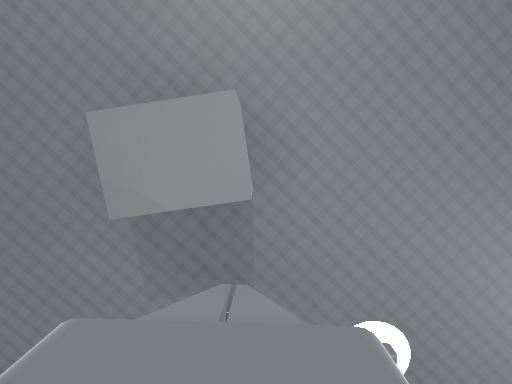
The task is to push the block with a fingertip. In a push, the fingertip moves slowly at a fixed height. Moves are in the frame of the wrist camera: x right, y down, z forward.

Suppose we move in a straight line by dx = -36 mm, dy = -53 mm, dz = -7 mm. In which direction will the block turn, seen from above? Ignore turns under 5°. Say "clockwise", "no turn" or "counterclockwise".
clockwise
